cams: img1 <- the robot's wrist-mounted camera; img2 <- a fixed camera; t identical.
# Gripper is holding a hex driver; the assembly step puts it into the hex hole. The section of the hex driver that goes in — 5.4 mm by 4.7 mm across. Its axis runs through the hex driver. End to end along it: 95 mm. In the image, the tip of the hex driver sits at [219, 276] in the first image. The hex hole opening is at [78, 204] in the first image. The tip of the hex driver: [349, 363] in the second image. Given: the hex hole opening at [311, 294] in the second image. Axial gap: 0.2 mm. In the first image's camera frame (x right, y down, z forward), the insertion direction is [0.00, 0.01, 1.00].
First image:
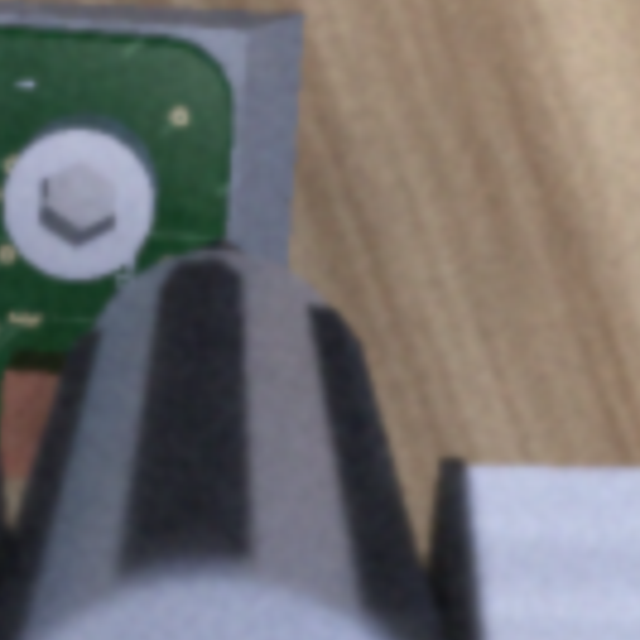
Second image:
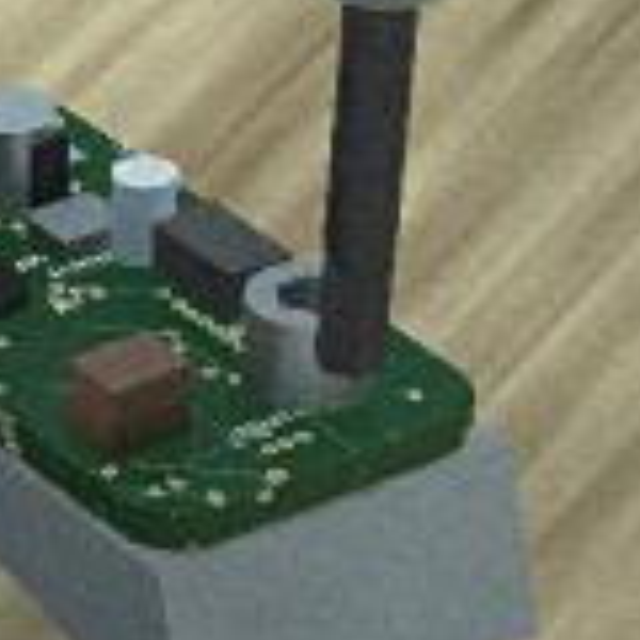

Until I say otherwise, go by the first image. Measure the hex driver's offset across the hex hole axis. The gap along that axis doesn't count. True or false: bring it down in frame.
False
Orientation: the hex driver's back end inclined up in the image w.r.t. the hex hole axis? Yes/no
yes
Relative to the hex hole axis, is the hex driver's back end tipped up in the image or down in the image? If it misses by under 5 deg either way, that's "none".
none
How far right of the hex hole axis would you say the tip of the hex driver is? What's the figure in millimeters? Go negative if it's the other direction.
+9.6
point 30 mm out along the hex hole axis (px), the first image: [42, 306]
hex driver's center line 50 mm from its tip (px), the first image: [216, 468]
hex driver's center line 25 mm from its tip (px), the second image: [376, 59]
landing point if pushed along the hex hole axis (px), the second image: [349, 365]
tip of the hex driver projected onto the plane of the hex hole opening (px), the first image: [219, 275]
